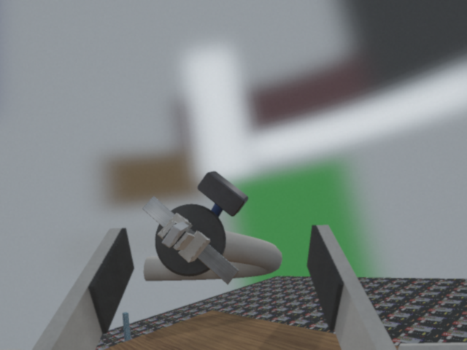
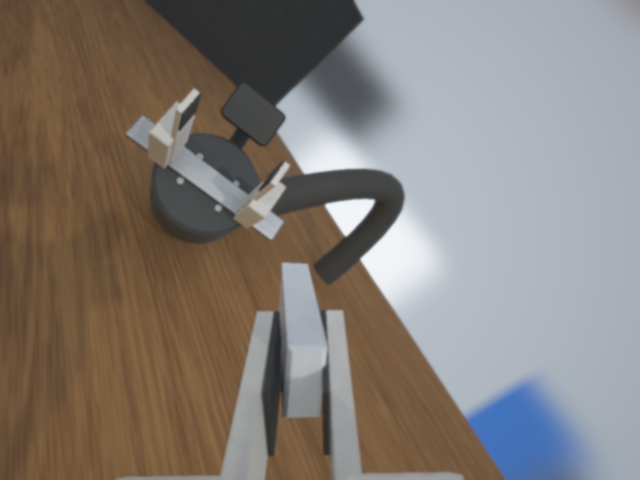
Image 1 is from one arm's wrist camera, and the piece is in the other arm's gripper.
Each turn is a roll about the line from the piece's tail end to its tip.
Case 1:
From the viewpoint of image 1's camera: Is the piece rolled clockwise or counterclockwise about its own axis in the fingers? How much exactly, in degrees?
counterclockwise, 6°
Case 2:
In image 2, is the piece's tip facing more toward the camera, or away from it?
away
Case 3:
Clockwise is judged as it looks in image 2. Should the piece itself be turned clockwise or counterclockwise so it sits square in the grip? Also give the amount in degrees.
counterclockwise, 6°
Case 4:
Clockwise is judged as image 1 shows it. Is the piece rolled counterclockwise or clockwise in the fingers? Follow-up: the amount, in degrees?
counterclockwise, 6°
